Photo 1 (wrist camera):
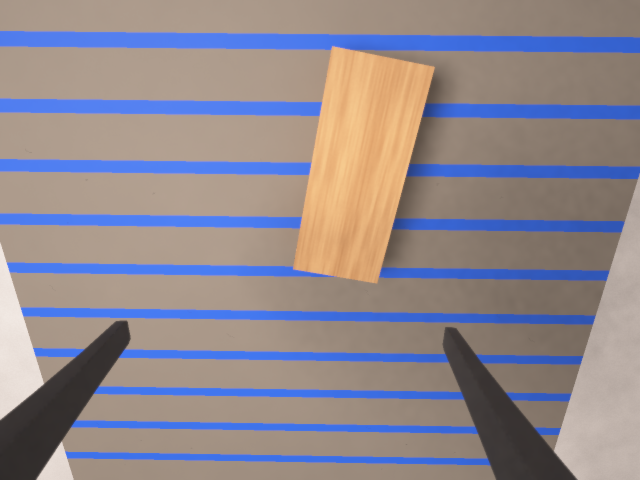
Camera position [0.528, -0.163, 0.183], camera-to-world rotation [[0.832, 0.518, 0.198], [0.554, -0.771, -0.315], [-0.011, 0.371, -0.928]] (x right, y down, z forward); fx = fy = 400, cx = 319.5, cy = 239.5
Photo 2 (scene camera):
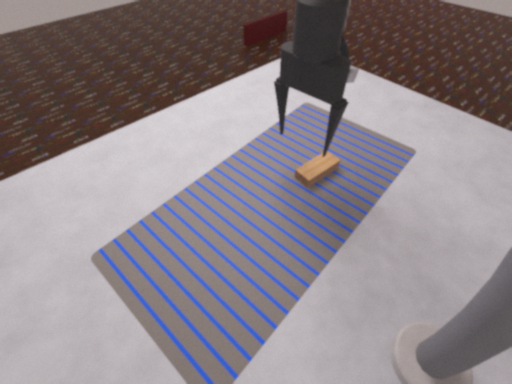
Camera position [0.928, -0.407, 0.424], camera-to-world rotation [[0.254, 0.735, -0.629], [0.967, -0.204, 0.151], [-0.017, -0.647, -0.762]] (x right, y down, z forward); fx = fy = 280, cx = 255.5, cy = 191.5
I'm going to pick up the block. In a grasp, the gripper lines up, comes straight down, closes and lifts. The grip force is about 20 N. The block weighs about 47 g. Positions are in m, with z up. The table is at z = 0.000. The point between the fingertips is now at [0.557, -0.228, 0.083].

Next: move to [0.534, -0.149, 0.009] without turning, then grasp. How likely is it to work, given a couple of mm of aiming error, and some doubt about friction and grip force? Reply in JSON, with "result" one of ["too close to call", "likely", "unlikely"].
{"result": "too close to call"}

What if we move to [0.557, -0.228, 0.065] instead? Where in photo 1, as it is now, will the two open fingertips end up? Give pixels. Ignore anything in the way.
[153, 299] and [429, 304]

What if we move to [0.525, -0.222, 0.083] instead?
[31, 260] and [368, 266]

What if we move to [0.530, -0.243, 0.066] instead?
[58, 294] and [337, 299]

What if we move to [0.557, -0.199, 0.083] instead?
[170, 257] and [510, 264]

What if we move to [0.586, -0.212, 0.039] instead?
[260, 273] and [494, 277]

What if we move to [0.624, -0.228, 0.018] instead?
[318, 316] and [512, 320]
